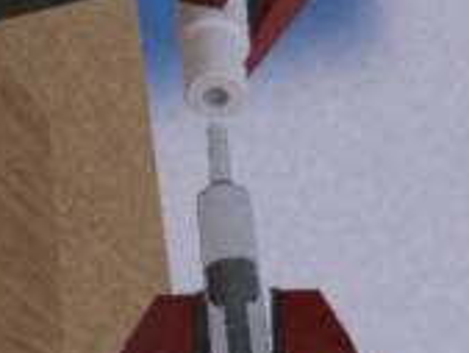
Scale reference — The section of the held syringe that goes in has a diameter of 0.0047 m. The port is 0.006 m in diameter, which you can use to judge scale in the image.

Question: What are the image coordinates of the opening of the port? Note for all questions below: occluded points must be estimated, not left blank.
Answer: (216, 97)
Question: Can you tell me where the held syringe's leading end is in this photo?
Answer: (216, 128)
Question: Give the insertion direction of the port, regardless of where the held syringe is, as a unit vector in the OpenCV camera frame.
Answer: [-0.11, -0.83, 0.55]
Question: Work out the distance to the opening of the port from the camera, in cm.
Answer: 17.8 cm
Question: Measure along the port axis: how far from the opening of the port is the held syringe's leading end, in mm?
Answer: 13 mm
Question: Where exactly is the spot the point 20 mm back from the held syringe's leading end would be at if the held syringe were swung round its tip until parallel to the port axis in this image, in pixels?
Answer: (220, 204)
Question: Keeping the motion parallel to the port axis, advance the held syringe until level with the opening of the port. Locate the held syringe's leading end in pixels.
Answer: (213, 83)
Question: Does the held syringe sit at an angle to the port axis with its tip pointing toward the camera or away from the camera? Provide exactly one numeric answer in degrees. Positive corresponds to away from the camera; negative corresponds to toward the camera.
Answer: -8
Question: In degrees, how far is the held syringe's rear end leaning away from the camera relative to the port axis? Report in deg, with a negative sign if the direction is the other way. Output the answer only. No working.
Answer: 8
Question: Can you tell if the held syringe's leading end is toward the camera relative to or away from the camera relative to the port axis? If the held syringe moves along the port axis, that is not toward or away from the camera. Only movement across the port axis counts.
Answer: toward
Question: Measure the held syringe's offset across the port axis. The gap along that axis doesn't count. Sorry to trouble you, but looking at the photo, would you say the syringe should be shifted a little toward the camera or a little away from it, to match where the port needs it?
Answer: away
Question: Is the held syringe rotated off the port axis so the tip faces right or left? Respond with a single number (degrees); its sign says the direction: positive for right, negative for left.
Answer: -3
